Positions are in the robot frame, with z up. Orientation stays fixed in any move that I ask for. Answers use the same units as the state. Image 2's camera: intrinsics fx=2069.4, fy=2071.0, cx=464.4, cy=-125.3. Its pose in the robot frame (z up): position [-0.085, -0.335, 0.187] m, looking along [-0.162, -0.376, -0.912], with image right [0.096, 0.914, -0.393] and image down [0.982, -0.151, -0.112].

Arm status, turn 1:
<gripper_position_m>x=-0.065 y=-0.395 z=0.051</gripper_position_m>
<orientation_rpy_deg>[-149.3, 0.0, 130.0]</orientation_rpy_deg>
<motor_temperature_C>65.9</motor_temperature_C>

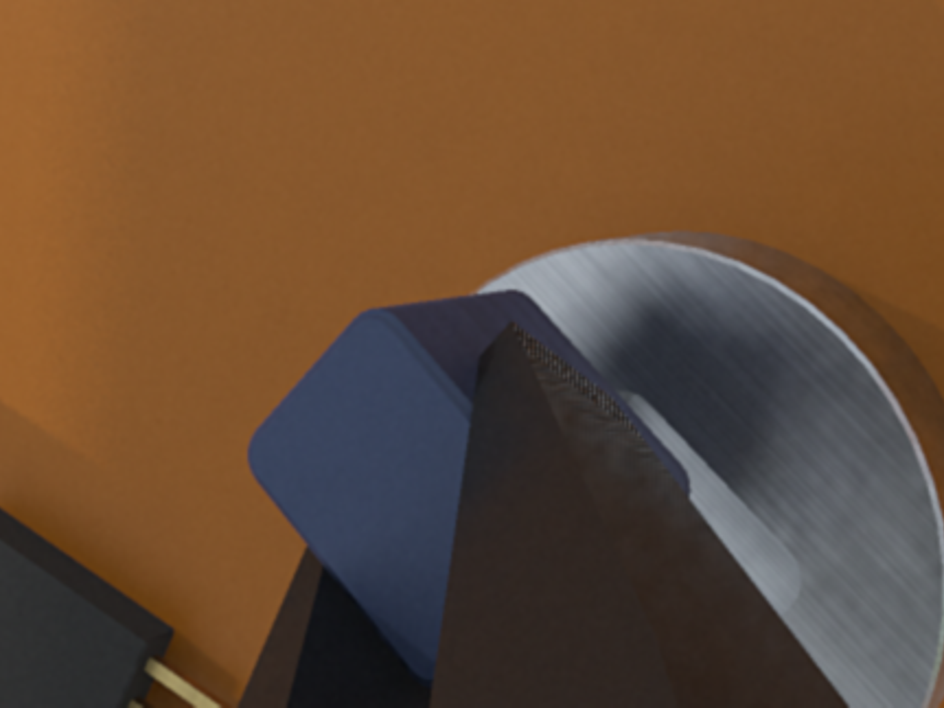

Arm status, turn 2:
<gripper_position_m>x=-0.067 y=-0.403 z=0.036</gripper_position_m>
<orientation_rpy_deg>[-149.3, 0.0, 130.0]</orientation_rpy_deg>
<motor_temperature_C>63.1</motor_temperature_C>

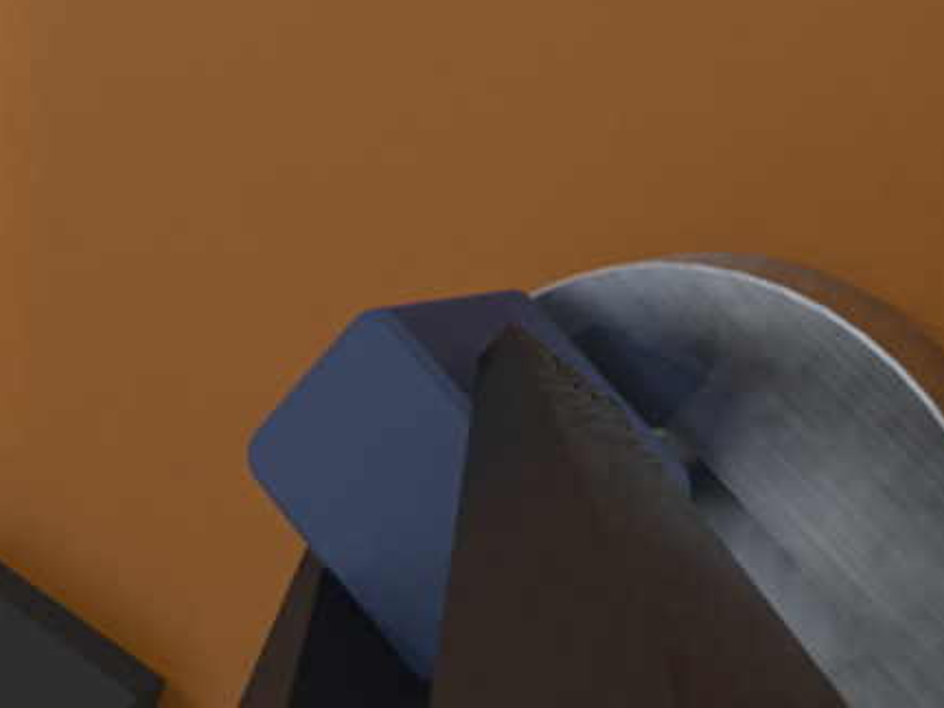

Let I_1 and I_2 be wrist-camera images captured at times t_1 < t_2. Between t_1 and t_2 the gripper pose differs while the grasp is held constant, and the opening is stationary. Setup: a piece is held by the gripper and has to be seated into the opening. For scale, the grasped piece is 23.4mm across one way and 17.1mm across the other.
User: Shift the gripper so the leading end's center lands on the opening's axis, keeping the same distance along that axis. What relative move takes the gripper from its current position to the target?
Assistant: x=0.013 y=0.010 z=0.000
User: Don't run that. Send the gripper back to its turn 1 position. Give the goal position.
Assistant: x=-0.065 y=-0.395 z=0.051
